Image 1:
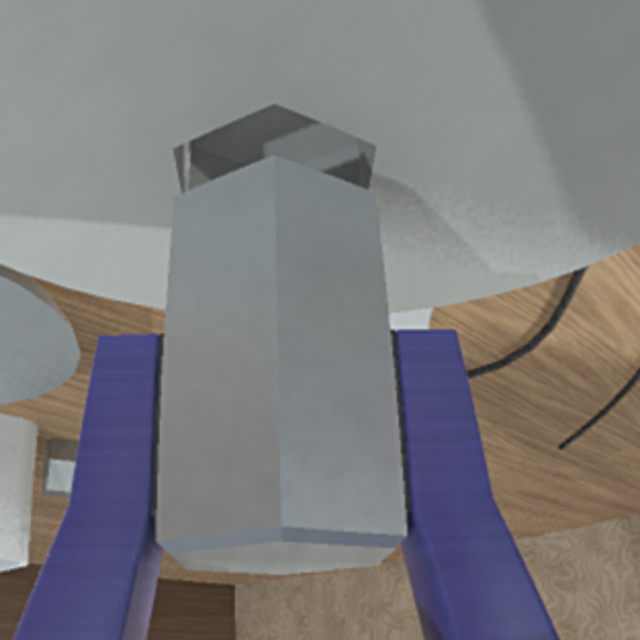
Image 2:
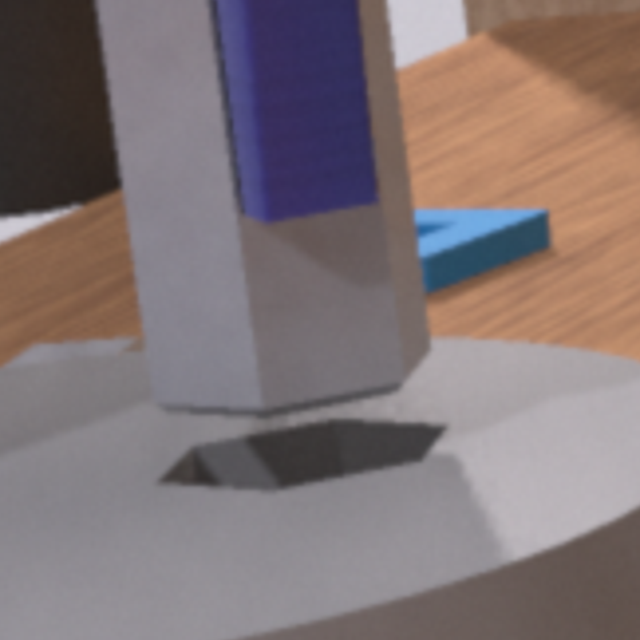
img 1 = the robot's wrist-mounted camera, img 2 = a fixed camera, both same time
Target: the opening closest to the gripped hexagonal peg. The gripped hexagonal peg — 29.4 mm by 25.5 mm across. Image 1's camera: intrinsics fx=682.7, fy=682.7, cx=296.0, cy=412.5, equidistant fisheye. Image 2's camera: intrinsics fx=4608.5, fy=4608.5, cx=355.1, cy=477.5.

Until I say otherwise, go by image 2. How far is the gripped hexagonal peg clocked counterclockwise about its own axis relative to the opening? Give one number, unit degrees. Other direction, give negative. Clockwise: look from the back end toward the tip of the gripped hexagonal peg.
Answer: 0
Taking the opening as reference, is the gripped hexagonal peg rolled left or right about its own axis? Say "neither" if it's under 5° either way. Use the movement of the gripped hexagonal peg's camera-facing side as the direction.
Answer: neither
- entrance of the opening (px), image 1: (275, 182)
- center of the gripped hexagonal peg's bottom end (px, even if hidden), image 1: (275, 220)
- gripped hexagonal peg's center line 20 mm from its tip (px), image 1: (277, 353)
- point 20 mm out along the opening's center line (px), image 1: (276, 304)
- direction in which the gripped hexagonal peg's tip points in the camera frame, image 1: [-0.03, -0.94, 0.34]
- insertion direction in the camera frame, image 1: [-0.03, -0.94, 0.34]
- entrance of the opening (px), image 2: (304, 453)
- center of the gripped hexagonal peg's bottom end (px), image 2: (295, 387)
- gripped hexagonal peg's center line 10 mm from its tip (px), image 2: (282, 289)
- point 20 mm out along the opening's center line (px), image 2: (278, 257)
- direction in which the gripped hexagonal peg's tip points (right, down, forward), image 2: [0.13, 0.97, 0.22]
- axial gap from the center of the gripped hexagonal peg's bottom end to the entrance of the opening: 6.8 mm
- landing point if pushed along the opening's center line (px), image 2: (304, 453)
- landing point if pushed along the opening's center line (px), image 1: (275, 182)
